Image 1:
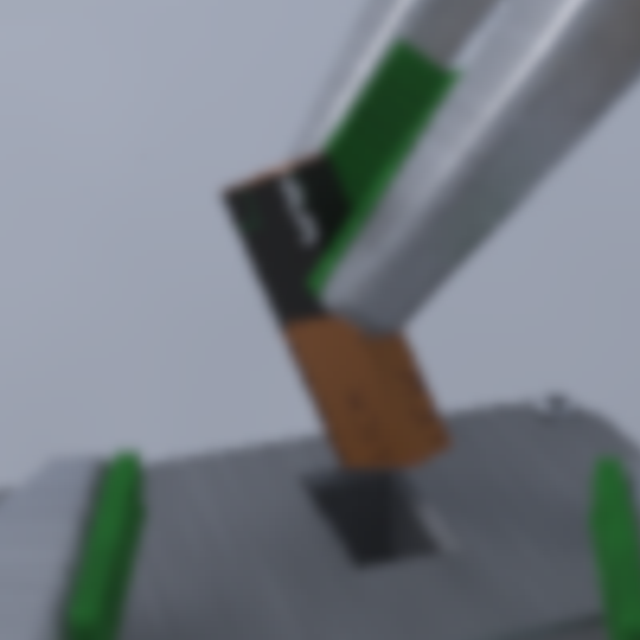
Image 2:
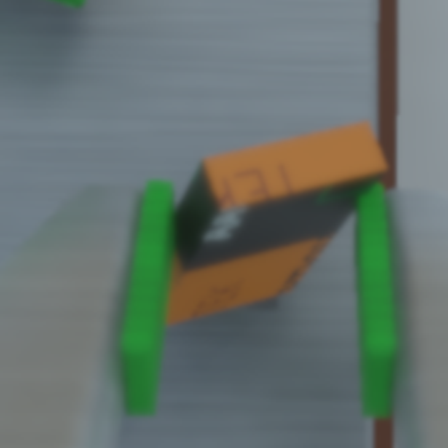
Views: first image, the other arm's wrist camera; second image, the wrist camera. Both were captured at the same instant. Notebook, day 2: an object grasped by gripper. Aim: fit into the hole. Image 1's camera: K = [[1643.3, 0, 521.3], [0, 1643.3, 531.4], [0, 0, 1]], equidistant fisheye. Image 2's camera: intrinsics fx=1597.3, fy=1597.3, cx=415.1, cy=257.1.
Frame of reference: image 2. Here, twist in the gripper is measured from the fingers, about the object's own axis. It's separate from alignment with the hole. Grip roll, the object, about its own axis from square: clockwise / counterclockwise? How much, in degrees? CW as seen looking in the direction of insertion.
Counterclockwise, 21 degrees
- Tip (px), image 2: (214, 289)

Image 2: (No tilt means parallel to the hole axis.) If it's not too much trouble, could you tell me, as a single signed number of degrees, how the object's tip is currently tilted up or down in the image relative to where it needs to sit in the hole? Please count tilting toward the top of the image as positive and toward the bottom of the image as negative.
-16°

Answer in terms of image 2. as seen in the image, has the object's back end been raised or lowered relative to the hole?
it's been raised.

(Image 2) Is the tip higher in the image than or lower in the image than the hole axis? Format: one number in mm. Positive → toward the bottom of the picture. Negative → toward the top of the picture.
3.6

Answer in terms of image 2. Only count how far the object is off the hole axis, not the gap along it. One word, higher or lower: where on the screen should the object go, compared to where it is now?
higher
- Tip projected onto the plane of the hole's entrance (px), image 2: (216, 291)
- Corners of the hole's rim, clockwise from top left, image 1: (308, 478), (387, 464), (447, 545), (360, 562)

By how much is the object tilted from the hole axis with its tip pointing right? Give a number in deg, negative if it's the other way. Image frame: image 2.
-16

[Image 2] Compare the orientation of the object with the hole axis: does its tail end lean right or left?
Right
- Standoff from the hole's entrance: 3.2 mm
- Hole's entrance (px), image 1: (374, 510)
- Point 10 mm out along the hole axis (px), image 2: (163, 247)
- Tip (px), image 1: (395, 457)
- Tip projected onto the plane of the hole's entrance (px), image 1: (396, 485)
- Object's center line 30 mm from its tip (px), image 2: (294, 168)

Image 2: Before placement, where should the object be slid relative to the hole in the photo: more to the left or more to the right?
It should be slid more to the left.
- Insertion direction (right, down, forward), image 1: [0.01, 0.88, 0.47]
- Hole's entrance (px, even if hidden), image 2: (173, 255)

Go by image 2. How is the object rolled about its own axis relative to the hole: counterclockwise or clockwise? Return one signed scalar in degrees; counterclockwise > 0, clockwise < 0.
19
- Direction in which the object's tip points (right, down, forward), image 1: [0.37, 0.88, 0.29]
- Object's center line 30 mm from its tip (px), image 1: (274, 179)
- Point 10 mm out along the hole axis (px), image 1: (370, 416)

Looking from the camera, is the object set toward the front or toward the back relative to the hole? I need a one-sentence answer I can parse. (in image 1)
It is set toward the back.

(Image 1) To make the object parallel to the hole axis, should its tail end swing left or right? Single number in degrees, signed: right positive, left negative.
20

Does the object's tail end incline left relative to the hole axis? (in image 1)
Yes

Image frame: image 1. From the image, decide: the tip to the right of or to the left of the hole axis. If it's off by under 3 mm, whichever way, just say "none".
none

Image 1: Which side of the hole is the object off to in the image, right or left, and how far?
Right, 2.3 mm
